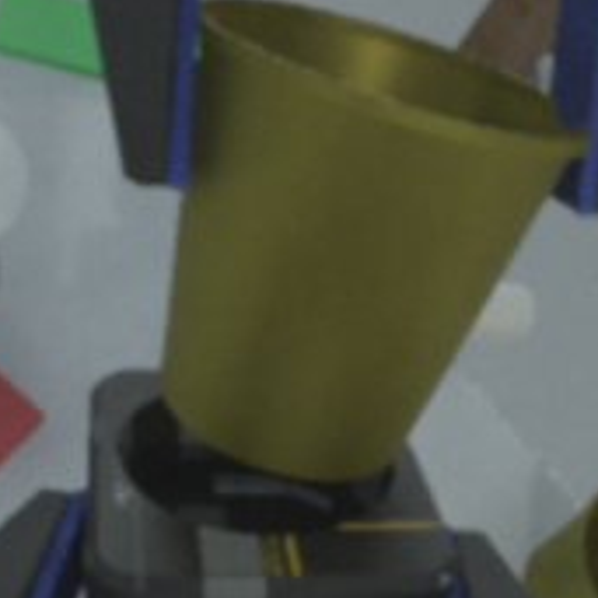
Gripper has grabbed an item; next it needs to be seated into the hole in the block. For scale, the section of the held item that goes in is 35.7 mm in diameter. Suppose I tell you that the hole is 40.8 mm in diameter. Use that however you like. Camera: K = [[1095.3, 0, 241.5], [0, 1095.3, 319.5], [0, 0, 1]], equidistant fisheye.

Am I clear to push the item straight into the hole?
Not yet. Swing the item's rear end 11° left, pivoting on its leading end. Shift the item 2.9 mm left. Then guide it straight in.

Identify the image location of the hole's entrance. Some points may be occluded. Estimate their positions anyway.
(256, 450)

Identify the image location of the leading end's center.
(282, 404)

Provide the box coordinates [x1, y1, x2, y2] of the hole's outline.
[117, 381, 394, 535]

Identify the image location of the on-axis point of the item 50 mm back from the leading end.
(393, 69)

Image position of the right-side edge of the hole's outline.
(395, 465)

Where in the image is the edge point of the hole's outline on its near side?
(245, 534)

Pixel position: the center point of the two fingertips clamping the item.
(377, 189)

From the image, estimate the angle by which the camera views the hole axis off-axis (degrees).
57°

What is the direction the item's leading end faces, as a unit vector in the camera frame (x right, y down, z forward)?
[-0.26, 0.87, 0.42]

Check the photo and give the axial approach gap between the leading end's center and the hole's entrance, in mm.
7.9 mm

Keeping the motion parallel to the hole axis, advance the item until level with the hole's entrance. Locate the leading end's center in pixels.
(276, 451)

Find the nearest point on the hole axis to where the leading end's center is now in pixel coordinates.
(261, 404)
